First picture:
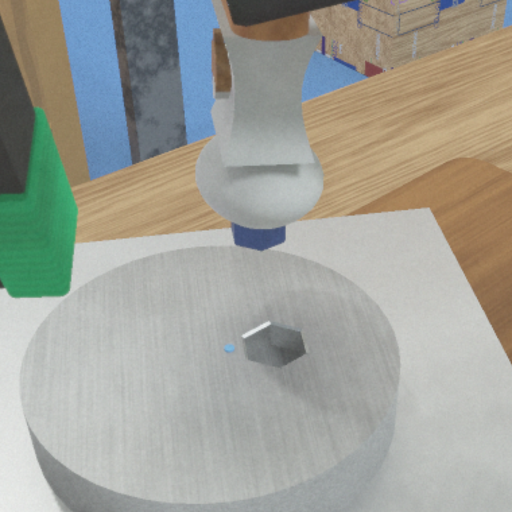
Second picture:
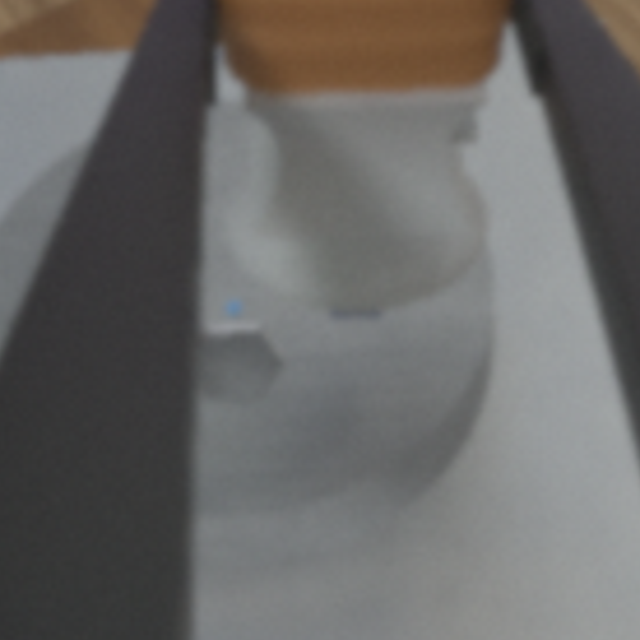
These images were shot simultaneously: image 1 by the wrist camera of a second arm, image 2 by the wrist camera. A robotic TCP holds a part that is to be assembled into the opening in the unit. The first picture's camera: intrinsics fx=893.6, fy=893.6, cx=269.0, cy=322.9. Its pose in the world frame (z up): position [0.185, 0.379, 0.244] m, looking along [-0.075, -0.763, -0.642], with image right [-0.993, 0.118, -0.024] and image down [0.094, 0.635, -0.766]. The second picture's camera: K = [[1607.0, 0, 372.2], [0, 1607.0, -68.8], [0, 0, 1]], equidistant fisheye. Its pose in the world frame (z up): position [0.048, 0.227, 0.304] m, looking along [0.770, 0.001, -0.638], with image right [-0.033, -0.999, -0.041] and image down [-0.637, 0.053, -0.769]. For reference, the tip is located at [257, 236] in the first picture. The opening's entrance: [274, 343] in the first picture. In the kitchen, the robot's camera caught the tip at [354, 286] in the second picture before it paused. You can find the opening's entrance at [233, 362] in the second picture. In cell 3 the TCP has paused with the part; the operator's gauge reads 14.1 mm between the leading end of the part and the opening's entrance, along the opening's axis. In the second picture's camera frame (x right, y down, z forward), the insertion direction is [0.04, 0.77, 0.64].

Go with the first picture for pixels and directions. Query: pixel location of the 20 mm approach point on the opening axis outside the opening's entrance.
[272, 260]
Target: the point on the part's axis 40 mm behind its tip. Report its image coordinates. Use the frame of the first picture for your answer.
[262, 36]
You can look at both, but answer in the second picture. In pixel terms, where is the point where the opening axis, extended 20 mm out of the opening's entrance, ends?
[216, 269]
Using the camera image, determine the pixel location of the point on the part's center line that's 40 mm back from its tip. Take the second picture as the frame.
[361, 73]
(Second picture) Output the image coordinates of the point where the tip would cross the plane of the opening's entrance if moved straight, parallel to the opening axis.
[359, 350]
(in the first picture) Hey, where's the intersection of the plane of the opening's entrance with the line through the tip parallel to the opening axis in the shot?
[260, 292]
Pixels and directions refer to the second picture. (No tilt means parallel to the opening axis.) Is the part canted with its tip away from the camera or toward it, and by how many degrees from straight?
Tip away from the camera, 4°
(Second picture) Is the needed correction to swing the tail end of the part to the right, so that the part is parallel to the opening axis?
no
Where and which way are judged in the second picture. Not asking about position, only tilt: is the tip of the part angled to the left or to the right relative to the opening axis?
left
